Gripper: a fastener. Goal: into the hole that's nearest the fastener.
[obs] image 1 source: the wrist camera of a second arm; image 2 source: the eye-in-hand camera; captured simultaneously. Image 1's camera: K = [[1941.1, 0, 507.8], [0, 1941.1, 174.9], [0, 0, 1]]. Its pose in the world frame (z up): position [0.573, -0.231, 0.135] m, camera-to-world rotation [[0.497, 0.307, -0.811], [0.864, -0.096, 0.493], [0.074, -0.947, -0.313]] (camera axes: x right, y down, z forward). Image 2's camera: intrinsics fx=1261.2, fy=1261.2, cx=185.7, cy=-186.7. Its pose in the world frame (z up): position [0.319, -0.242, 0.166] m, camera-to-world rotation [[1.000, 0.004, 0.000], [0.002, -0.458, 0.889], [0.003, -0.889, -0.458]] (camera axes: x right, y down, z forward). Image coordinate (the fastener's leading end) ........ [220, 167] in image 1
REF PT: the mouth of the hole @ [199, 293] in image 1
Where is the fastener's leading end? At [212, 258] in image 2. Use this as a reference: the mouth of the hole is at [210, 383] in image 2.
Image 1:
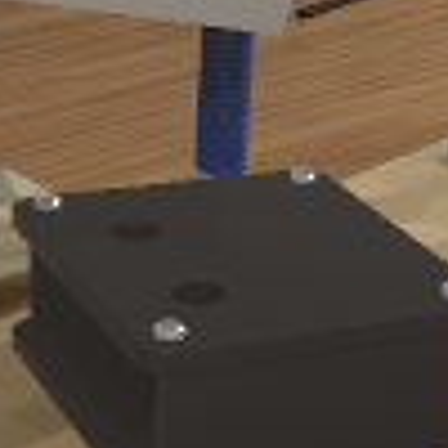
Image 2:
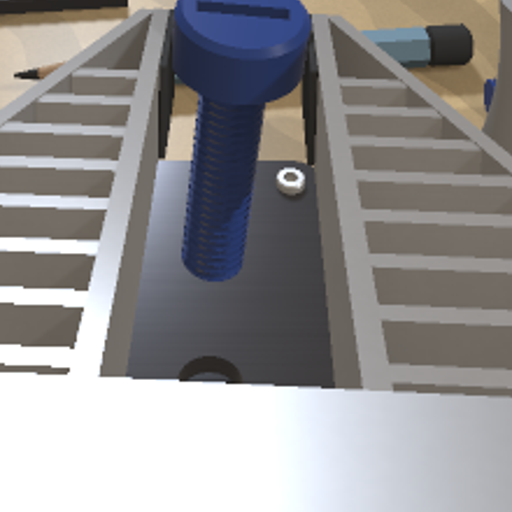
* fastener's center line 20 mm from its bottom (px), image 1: [227, 37]
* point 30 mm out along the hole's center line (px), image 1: [204, 99]
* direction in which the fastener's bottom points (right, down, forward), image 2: [-0.08, 0.88, 0.46]
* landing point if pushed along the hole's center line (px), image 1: [216, 290]
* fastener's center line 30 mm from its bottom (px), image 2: [236, 68]
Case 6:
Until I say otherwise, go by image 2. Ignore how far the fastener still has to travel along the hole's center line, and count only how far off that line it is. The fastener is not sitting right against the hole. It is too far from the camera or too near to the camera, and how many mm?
Too far from the camera, by 2.7 mm.
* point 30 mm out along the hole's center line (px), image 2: [213, 211]
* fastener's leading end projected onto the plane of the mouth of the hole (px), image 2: [210, 366]
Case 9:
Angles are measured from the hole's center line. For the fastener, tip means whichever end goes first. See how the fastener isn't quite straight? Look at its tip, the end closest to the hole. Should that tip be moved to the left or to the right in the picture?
Right
